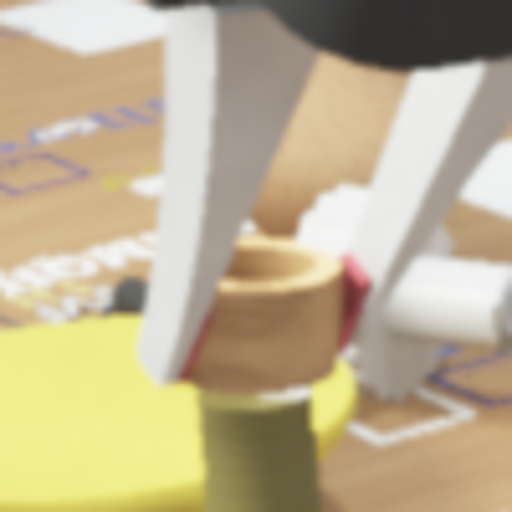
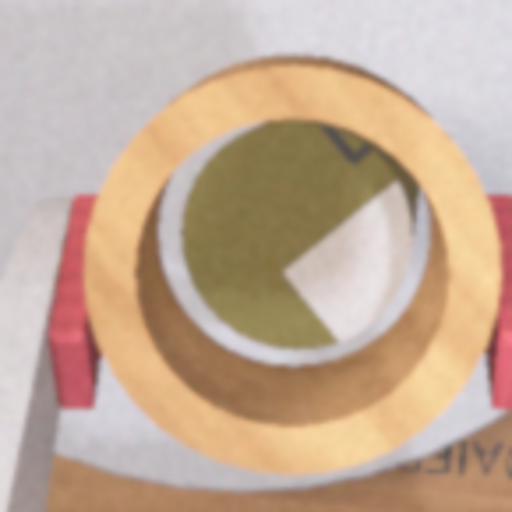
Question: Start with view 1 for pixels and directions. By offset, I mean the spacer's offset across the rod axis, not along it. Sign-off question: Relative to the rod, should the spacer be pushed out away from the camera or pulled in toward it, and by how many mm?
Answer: In toward the camera, 0.6 mm
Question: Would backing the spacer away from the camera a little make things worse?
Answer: Yes
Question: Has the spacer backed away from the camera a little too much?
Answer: Yes
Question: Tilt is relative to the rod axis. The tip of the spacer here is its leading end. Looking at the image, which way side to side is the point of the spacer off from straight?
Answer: Left
